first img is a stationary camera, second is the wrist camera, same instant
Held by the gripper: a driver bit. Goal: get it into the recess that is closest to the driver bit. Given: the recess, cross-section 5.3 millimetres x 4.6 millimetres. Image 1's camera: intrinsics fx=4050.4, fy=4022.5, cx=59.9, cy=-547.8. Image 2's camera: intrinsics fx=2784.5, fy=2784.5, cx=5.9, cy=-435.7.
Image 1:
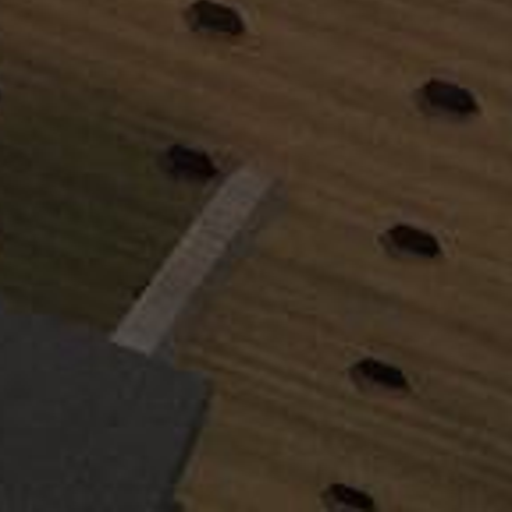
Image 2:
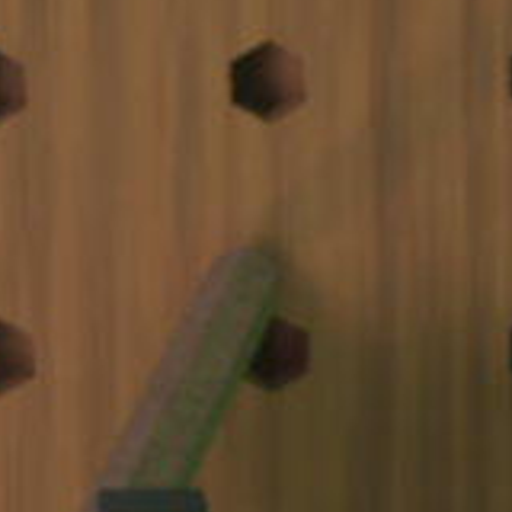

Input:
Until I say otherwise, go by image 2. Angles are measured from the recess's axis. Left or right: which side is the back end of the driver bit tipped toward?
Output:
Left

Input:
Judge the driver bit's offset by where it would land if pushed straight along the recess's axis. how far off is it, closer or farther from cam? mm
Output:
closer, 5.5 mm

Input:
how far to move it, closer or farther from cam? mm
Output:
farther, 5.5 mm

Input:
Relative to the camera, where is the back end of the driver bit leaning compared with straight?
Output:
Away from the camera

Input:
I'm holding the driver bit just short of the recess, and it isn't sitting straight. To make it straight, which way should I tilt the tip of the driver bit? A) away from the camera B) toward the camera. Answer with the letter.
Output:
A

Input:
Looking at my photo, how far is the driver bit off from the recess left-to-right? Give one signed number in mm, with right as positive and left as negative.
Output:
-0.8 mm

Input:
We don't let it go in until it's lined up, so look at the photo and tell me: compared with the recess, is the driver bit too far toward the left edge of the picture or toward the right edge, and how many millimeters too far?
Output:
Toward the left edge, 0.8 mm
